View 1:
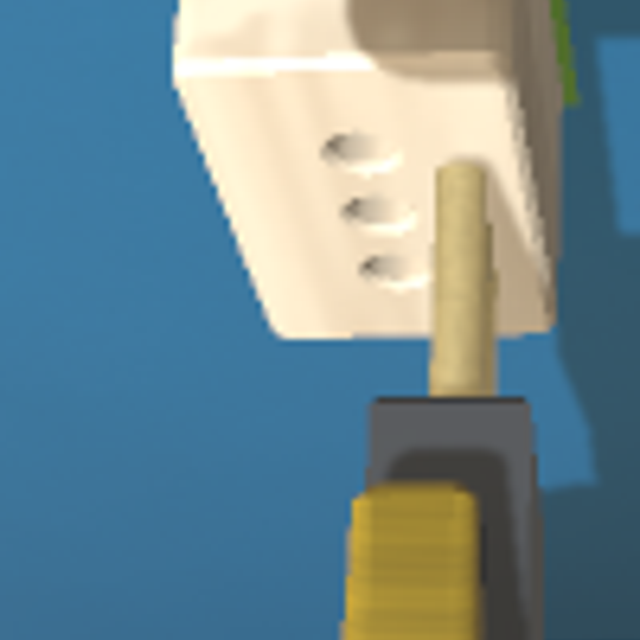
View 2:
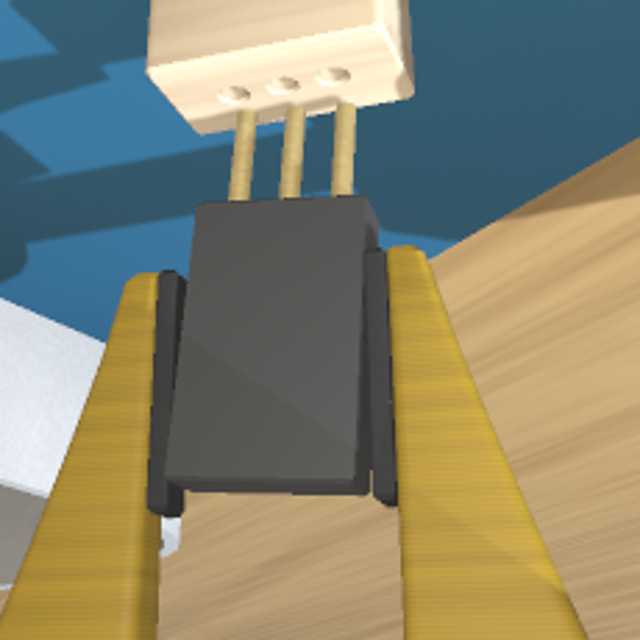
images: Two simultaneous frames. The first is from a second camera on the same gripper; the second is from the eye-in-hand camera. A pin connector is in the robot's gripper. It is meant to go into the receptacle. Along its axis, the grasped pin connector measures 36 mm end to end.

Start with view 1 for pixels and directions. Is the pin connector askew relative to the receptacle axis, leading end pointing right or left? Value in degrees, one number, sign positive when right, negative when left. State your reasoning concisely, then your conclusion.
Leading end at (468, 225)
10 mm back along its center line: (463, 450)
If it were straight, that would be at (459, 442)
The difference has a component of 4.8 px right
At about 24.73 px/mm, that's 4.8 / 24.73 = 0.2 mm
Its rear end leans asin(0.2 / 10) = 1° that way, so its leading end points left
So: -1

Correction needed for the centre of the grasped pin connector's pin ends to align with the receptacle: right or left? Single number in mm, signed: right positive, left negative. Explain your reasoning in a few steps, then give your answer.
Leading end at (468, 225), receptacle at (379, 215)
Gap along the axis ≈ 0.6 mm
Pushed straight in, it lands at (468, 212)
Its miss has a component of 88.7 px right
Scale that way ≈ 23.64 px/mm
Offset = 88.7 / 23.64 = 3.8 mm
So: -3.8

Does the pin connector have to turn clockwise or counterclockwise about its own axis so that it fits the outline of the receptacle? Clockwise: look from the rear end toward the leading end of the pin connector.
counterclockwise

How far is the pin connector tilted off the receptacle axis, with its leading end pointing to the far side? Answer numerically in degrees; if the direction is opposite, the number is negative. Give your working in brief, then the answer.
Leading end at (468, 225)
10 mm back along its center line: (463, 450)
If it were straight, that would be at (459, 442)
The difference has a component of 8.2 px to the far side
At about 10.21 px/mm, that's 8.2 / 10.21 = 0.8 mm
Its rear end leans asin(0.8 / 10) = 5° that way, so its leading end points to the near side
So: -5

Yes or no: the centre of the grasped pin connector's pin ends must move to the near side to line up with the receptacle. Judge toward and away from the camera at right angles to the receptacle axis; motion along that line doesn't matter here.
no

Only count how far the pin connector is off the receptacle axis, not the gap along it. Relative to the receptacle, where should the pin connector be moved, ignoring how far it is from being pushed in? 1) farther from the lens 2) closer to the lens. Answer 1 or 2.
1
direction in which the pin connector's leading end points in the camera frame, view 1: [0.01, -0.92, 0.39]
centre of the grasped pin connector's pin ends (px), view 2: (296, 110)
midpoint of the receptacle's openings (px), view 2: (282, 86)
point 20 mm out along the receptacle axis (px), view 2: (283, 280)
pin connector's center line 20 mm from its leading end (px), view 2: (281, 304)
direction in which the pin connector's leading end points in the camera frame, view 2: [0.07, -0.88, 0.46]
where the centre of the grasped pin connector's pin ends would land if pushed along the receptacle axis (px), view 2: (296, 105)

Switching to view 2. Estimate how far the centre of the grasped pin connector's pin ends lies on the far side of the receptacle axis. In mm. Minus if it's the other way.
3.6
